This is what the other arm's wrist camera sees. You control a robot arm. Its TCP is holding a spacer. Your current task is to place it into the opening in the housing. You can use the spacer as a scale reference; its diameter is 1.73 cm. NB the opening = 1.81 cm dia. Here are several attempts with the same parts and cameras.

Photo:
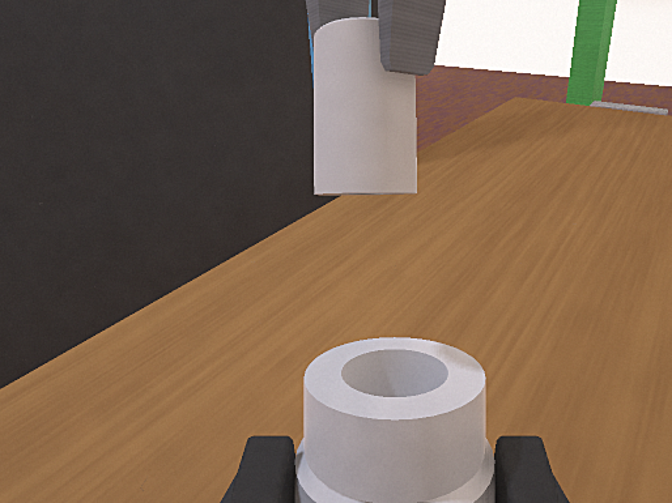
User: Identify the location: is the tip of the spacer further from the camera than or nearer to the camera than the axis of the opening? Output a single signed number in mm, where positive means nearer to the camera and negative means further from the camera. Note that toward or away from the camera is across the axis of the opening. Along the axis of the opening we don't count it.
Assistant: -0.4
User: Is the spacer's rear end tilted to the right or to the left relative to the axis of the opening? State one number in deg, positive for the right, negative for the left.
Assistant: -1
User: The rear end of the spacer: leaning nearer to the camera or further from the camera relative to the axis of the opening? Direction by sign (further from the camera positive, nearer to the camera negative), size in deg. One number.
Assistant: +5
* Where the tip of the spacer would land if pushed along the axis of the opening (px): [366, 369]
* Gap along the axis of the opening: 29.9 mm

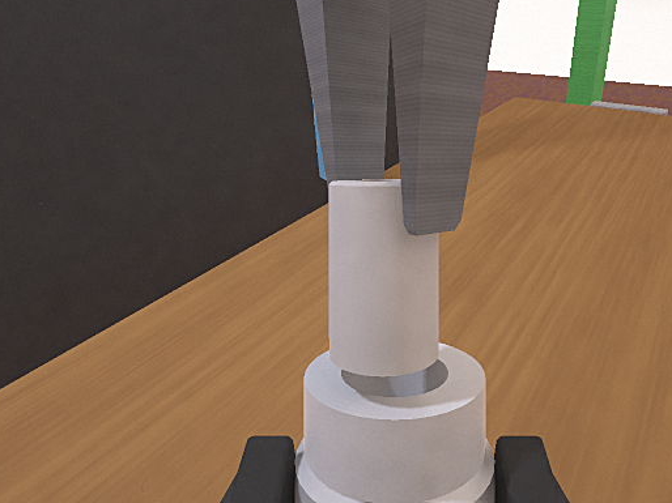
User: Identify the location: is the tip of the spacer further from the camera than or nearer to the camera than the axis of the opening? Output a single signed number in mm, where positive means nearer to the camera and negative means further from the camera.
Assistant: +4.6
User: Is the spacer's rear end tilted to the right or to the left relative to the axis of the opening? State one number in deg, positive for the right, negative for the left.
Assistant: 0
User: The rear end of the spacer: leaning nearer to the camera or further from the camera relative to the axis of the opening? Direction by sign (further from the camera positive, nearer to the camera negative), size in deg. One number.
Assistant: 0
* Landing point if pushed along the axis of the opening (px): [384, 383]
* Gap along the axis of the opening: 5.1 mm

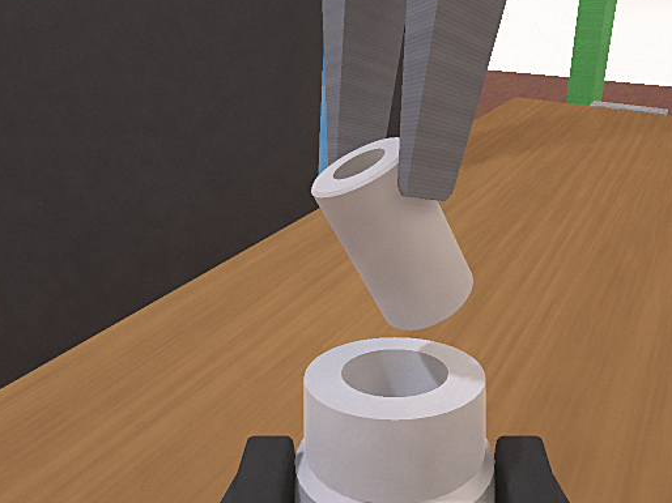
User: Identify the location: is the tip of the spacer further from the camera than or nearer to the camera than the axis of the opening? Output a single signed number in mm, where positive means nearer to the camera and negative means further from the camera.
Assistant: -4.3
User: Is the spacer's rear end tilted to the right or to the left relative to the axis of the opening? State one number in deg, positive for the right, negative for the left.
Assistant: -24
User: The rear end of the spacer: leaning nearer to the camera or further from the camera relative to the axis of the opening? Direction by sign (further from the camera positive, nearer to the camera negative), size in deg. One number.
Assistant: -23
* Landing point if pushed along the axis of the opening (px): [426, 360]
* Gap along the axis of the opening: 12.1 mm

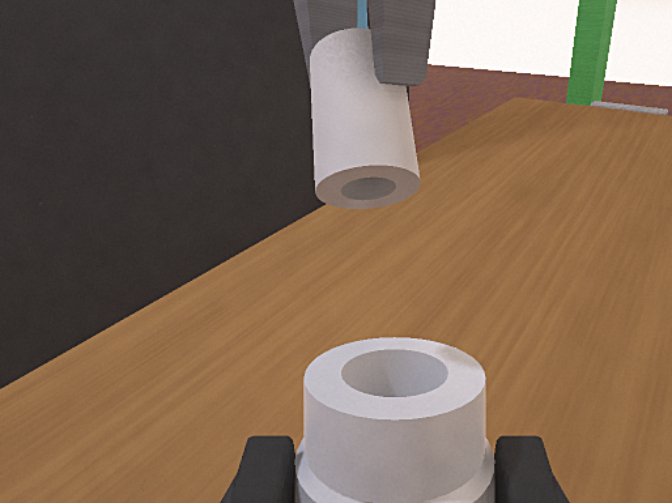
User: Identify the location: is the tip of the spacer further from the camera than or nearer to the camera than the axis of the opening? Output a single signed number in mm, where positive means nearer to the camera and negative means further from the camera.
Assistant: +1.6
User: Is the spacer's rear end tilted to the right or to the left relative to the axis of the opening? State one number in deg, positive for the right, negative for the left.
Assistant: -6
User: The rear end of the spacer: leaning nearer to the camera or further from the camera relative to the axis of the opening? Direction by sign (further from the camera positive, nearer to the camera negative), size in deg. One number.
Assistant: +26
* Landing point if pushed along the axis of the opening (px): [368, 375]
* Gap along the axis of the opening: 30.8 mm

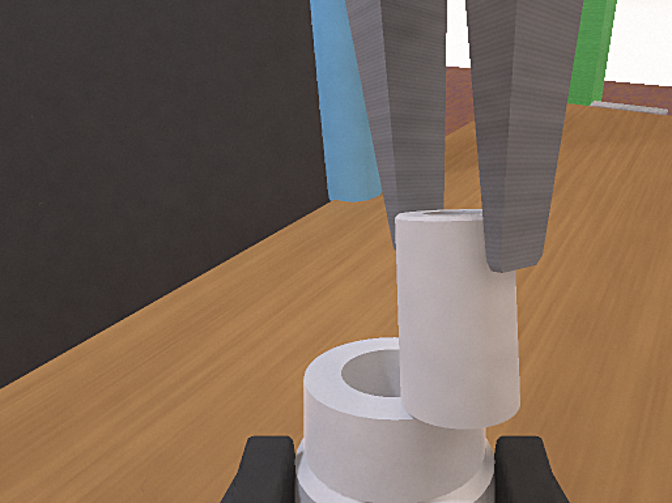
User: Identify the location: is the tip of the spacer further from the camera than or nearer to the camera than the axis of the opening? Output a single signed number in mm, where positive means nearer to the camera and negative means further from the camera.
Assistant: +9.5
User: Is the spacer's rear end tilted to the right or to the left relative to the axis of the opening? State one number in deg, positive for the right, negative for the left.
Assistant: -2
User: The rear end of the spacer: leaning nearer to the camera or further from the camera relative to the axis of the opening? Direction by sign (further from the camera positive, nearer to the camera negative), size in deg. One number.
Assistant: +2
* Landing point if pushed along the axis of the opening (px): [459, 401]
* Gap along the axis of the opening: 0.6 mm

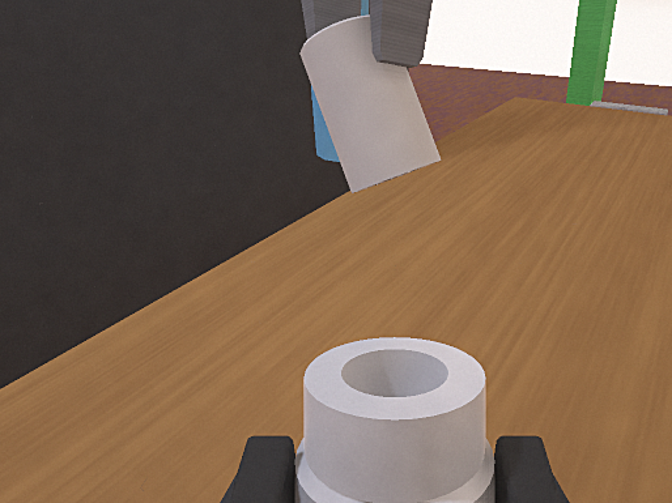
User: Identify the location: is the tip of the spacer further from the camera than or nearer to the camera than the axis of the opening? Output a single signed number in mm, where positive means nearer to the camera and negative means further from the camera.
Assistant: -6.1
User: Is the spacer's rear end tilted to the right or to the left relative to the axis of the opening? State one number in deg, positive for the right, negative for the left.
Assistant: -20
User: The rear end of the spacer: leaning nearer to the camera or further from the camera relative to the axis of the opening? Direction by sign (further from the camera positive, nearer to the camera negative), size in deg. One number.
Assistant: +2
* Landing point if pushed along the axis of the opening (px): [396, 355]
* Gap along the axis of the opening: 32.7 mm

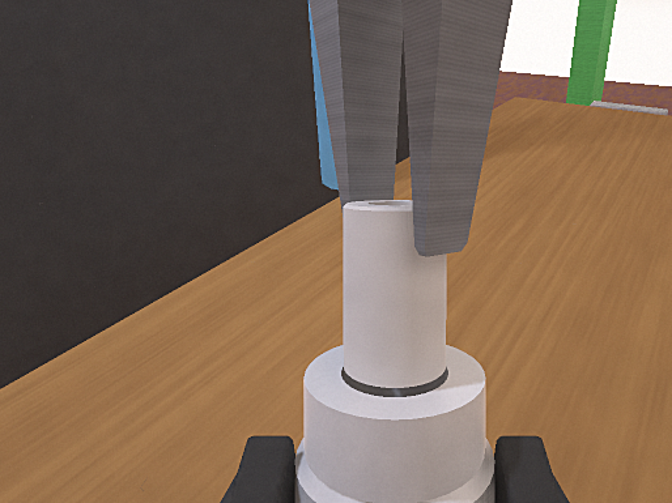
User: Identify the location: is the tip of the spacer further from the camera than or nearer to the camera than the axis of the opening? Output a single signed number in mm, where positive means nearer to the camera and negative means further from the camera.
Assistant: 0.0
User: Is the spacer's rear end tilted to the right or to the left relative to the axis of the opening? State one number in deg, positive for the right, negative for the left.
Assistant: 0
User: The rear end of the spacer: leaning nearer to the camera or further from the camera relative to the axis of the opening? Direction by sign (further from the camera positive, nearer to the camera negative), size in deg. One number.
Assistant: 0
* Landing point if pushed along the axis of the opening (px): [394, 370]
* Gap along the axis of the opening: 1.2 mm
